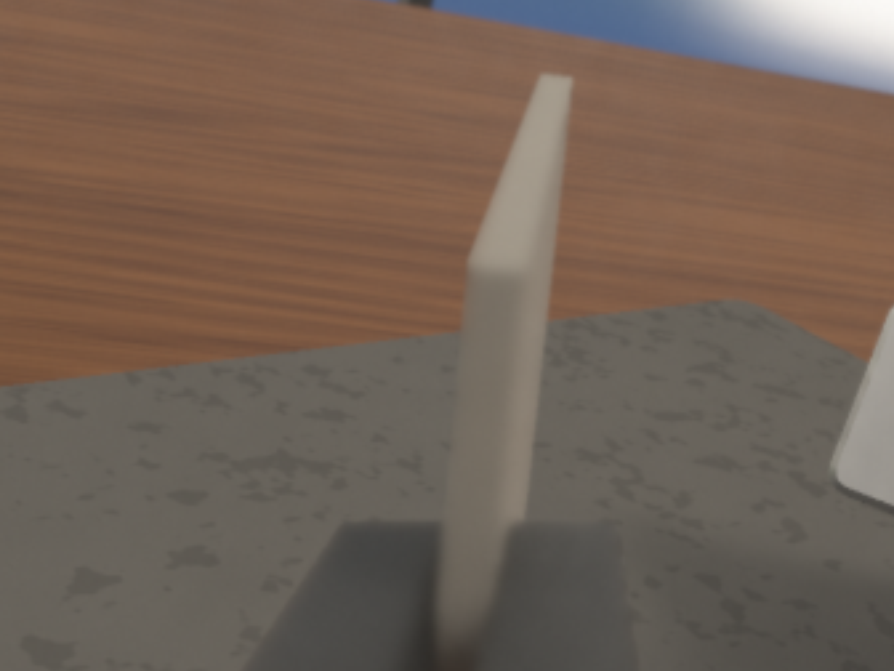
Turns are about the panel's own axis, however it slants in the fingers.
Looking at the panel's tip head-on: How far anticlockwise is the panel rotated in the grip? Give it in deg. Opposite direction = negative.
7
